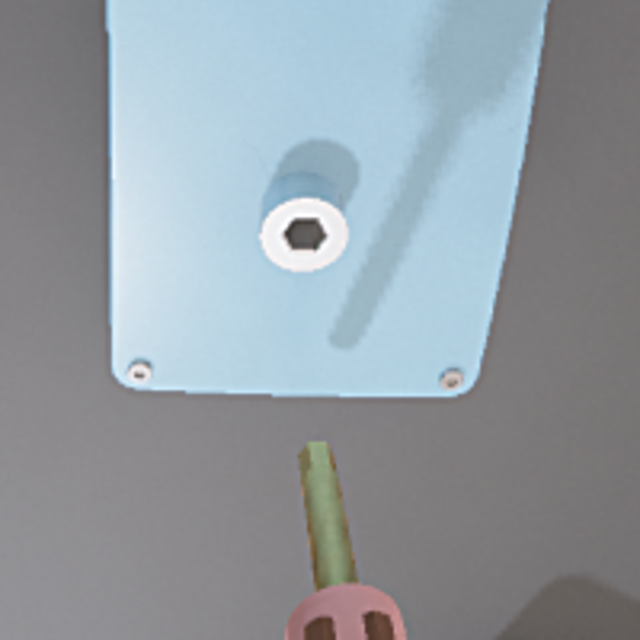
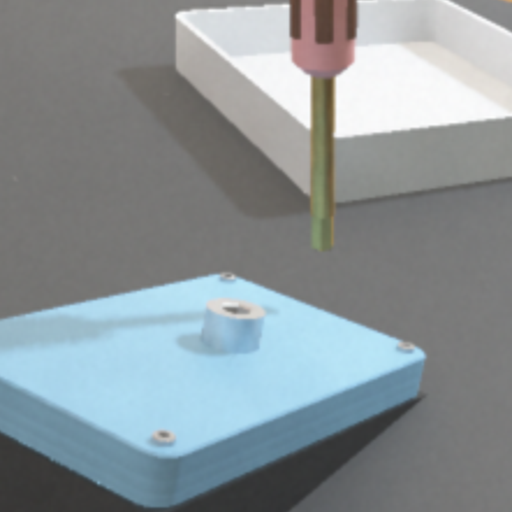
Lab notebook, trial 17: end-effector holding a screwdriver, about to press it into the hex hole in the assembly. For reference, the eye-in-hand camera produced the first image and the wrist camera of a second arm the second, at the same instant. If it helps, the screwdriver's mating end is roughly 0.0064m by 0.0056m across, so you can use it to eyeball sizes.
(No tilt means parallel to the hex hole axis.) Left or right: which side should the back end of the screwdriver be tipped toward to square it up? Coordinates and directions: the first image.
Left
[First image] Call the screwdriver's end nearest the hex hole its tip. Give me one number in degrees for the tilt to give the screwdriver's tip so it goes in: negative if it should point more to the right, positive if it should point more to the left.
-2.9°
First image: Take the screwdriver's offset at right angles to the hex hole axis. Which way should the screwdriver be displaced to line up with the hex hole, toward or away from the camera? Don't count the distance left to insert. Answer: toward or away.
toward
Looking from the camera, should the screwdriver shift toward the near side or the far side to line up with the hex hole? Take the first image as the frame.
Near side
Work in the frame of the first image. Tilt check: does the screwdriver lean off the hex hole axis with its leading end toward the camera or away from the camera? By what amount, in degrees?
away, 16.4°
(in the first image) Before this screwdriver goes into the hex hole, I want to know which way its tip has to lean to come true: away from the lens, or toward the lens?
Toward the lens
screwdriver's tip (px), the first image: x=315, y=454
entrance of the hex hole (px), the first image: x=304, y=235
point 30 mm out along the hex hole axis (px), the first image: x=314, y=352
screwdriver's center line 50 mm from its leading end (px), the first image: x=341, y=618
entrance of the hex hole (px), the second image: x=236, y=308
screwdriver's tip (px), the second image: x=322, y=246
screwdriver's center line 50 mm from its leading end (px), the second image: x=323, y=70
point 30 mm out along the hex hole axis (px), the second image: x=257, y=187
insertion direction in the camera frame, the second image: [-0.20, 0.96, 0.21]
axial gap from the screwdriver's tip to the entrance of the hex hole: 8.8 mm
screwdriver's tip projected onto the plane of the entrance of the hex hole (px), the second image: x=316, y=277
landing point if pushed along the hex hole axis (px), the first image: x=313, y=421
